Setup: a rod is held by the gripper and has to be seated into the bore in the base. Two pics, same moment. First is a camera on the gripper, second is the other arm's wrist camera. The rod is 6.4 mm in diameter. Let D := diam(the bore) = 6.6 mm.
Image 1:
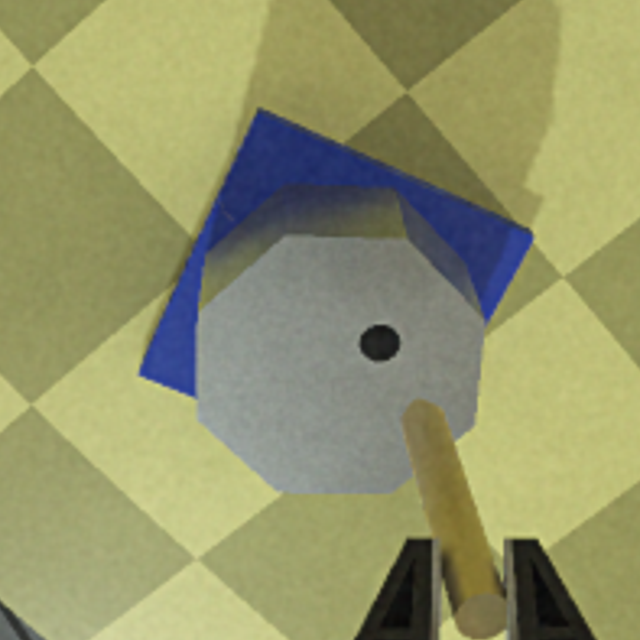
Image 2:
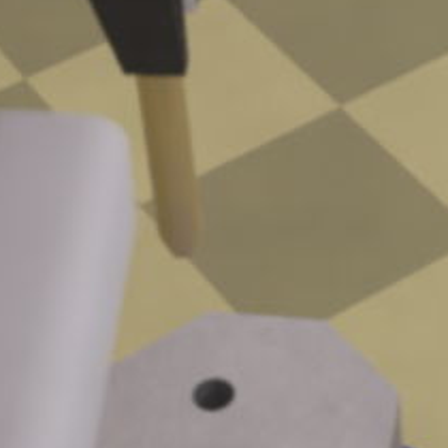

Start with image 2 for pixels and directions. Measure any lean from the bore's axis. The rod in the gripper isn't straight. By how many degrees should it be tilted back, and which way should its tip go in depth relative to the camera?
2.3°, tip away from the camera

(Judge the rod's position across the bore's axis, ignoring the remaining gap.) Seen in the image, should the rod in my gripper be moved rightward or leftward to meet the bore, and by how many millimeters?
Rightward, 1 mm

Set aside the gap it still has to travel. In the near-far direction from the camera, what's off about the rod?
It's too far from the camera.

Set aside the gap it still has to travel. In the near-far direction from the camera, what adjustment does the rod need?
Move it nearer the camera.

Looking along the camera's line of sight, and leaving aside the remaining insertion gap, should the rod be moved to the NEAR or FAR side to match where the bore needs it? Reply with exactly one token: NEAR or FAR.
NEAR
